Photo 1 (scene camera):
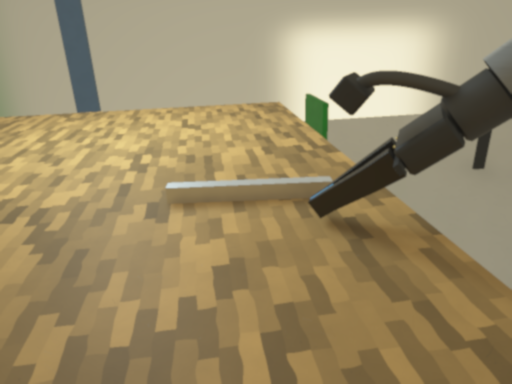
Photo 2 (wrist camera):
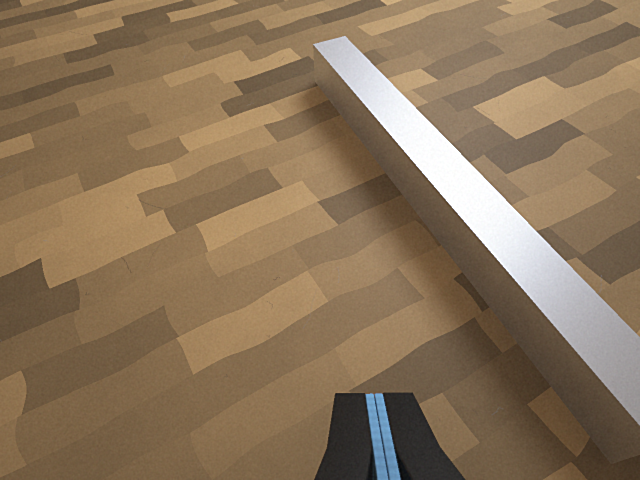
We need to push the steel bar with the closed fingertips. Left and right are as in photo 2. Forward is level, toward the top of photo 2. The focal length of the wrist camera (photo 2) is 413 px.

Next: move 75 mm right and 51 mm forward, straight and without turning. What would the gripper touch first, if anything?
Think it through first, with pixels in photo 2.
Path of the gripper's tip: (373, 432) to (585, 268)
Height above the table: 15 mm to 15 mm
After 49 mm, a finger hits the steel bar at (536, 304).
Answer: The steel bar

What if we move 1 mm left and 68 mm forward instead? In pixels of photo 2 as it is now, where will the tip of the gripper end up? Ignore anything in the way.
(356, 233)

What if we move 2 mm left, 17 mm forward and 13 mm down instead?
(360, 384)

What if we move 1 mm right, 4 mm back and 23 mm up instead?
(387, 428)

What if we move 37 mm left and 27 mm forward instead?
(248, 339)

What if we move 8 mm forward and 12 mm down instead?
(369, 412)
